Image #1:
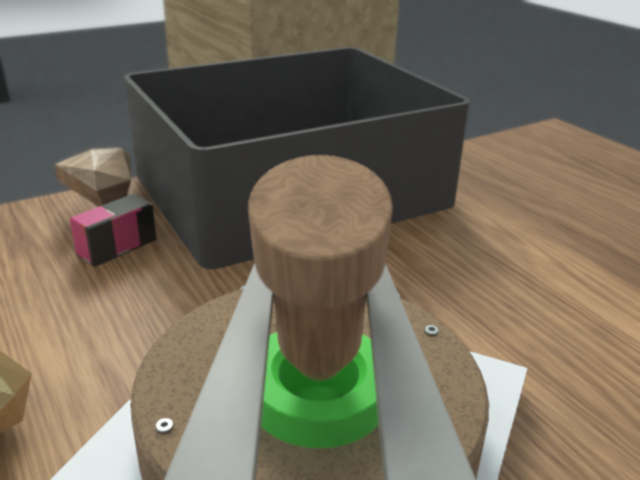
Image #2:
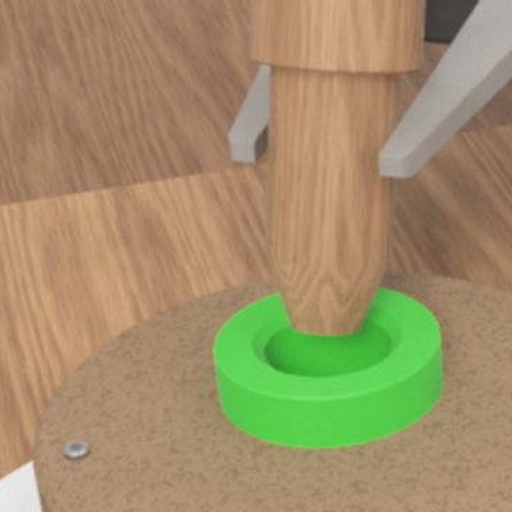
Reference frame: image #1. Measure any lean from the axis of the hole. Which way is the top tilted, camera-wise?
Toward the camera.

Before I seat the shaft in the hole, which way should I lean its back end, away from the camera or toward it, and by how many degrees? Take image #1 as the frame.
Away from the camera, by 19 degrees.

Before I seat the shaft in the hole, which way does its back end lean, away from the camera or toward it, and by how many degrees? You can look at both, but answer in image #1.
Toward the camera, by 19 degrees.
